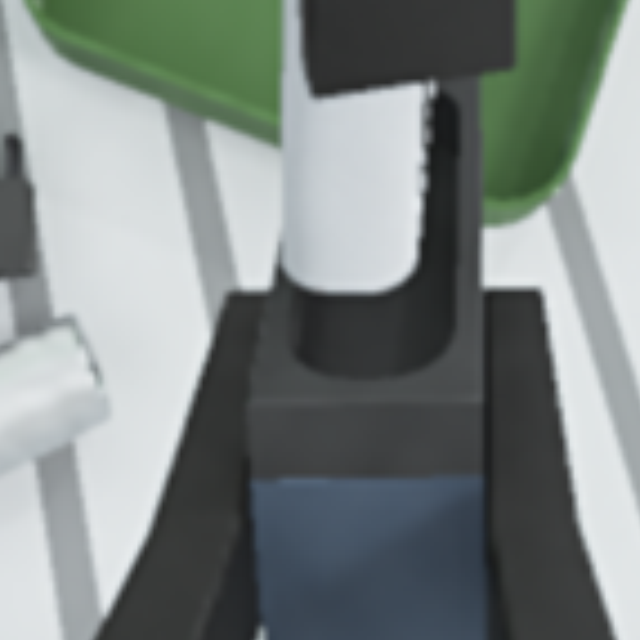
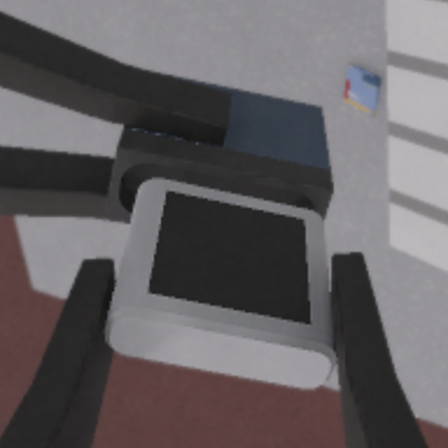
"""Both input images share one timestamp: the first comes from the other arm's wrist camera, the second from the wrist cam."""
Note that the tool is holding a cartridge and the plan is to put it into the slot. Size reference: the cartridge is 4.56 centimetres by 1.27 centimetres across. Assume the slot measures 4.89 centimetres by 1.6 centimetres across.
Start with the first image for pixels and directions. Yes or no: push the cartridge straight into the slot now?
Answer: No. Tilt the cartridge's back end 3° left, pivoting on its leading end. Shift the cartridge 2 mm right and 3 mm toward the camera. Then guide it straight in.
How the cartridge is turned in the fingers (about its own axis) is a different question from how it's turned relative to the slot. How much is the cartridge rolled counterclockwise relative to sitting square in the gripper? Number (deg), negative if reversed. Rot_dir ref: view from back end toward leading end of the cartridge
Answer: -16
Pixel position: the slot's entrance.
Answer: (382, 209)
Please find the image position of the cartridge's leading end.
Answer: (365, 158)
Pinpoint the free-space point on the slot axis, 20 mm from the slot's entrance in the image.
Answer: (376, 41)
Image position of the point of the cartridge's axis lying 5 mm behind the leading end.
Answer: (366, 117)
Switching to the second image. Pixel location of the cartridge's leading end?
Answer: (230, 211)
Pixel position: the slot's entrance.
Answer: (217, 204)
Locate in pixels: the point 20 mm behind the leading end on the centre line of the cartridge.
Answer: (226, 273)
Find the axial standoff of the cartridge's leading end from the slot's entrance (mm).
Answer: 4 mm
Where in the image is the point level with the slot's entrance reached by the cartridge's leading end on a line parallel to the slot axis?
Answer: (231, 200)
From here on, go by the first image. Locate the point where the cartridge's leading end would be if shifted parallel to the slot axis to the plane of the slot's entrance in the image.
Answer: (366, 192)
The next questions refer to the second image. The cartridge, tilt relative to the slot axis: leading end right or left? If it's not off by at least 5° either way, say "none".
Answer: none
